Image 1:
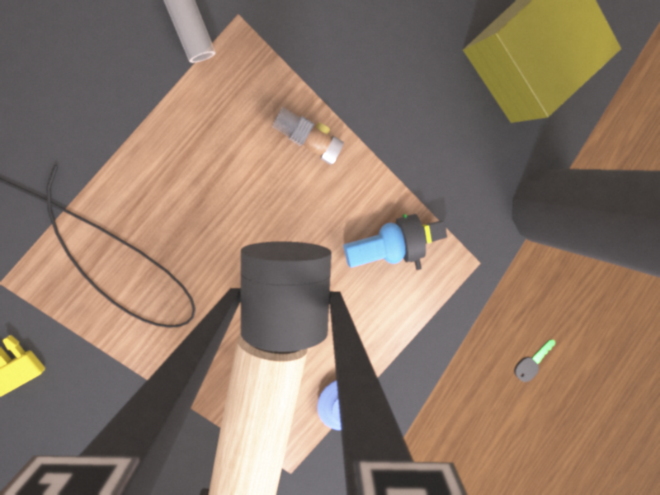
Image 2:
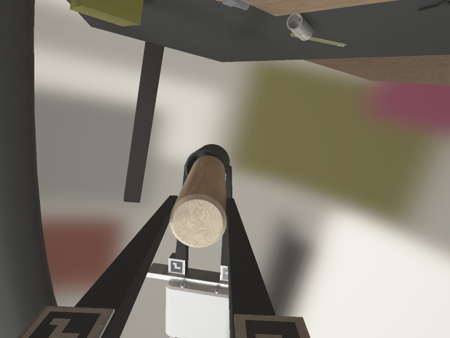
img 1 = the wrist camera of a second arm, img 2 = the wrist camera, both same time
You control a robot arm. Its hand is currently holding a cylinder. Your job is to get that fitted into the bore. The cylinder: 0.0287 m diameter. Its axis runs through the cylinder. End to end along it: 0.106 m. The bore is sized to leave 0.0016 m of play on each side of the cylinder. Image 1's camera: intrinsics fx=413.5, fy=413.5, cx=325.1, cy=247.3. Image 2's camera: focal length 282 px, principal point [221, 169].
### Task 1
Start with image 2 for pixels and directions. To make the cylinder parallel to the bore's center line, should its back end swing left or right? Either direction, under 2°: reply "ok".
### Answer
left
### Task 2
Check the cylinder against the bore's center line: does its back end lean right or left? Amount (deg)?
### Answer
10° right
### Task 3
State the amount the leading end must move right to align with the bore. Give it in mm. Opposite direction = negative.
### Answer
-4.3
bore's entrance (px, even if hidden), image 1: [284, 332]
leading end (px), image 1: [273, 339]
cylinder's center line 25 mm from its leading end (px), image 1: [262, 394]
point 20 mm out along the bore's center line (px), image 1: [283, 377]
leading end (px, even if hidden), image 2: [208, 171]
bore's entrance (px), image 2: [204, 169]
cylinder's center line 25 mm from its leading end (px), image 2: [206, 179]
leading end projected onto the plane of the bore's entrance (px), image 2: [209, 170]
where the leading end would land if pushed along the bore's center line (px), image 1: [273, 332]
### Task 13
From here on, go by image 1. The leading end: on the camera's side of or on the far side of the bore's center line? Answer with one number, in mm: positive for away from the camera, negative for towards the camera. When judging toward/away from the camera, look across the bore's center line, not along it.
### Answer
-0.6
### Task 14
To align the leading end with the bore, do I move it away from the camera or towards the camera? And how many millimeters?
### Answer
0.6 mm away
